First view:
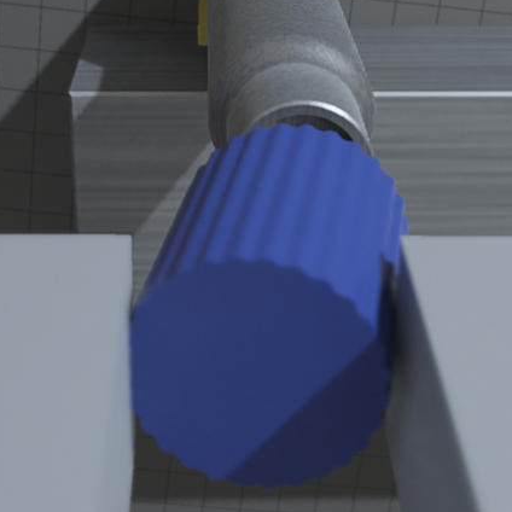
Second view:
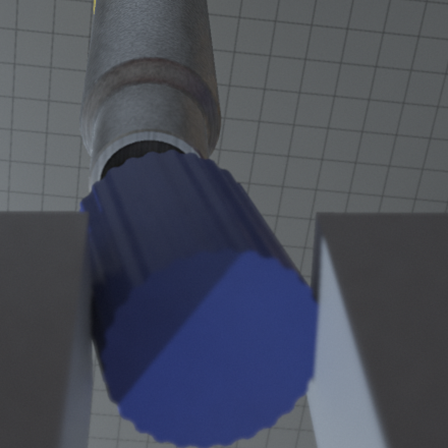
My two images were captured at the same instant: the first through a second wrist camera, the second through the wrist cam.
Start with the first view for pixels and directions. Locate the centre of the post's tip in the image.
(302, 172)

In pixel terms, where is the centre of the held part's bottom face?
(294, 228)

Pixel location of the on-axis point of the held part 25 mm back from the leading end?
(254, 371)

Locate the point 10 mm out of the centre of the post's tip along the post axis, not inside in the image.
(308, 207)

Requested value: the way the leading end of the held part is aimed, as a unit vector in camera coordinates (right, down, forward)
[0.16, -0.47, 0.87]

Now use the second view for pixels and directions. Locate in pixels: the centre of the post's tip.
(149, 185)

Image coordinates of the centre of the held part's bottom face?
(163, 239)

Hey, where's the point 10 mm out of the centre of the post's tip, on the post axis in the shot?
(149, 224)

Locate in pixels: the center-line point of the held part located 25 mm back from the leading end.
(213, 348)

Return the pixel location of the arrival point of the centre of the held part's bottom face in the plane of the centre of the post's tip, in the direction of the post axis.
(162, 182)

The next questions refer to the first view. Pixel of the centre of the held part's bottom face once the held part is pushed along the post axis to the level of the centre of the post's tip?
(286, 176)

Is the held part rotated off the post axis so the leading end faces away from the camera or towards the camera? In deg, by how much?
towards, 3°

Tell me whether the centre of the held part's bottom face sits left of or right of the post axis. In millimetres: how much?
left, 1.7 mm

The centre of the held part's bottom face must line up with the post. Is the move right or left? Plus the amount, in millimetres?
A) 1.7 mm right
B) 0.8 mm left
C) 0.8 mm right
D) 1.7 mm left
A

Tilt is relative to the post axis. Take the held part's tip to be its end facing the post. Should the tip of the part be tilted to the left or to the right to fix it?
The tip should be tilted to the left.

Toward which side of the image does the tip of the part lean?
Right
